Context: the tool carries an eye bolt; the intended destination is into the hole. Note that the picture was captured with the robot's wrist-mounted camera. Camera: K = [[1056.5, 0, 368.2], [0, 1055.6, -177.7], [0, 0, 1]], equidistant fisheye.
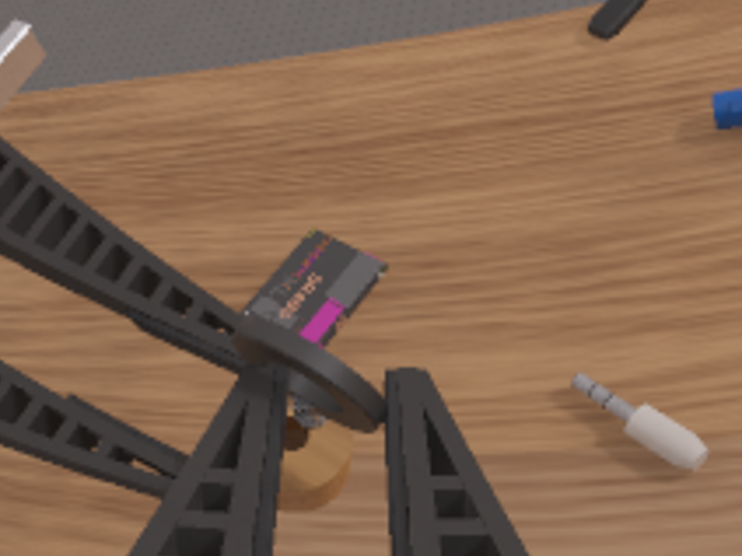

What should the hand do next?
Shift the eye bolt 3 mm to the left and 1 mm toward the bottom of the picture. Then push it straight in.
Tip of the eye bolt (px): (311, 413)
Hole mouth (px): (291, 433)
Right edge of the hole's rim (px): (309, 434)
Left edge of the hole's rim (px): (272, 433)
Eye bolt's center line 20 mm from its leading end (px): (308, 376)
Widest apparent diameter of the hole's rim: 37 px
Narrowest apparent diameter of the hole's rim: 34 px

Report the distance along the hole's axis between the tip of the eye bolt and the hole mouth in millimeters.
Can't tell exactly when looking along the axis: about 0 to 12 mm. A side view would help.
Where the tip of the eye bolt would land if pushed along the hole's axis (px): (312, 426)
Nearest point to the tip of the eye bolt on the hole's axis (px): (289, 420)
